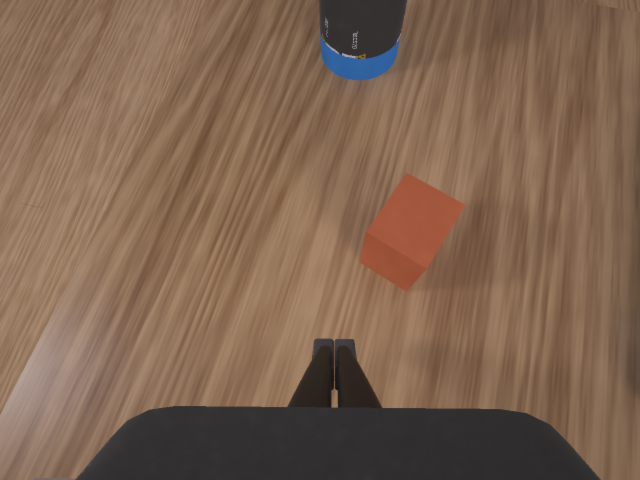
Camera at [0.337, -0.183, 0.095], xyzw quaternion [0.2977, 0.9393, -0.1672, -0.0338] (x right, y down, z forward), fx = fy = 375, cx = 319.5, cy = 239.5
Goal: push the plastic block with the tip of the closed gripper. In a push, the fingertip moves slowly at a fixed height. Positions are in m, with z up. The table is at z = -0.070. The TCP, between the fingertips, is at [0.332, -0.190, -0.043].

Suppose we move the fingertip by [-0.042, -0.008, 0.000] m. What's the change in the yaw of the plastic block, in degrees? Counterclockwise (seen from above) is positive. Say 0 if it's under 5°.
19
